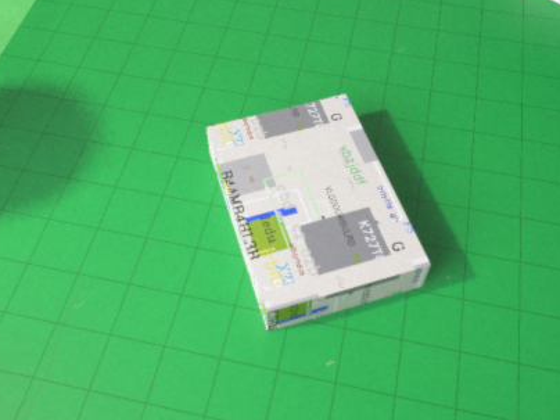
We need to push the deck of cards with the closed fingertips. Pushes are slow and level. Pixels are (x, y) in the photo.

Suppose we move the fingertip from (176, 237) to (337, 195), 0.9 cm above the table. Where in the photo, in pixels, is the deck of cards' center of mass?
(309, 203)

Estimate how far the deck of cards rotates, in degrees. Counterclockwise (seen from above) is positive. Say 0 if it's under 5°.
0
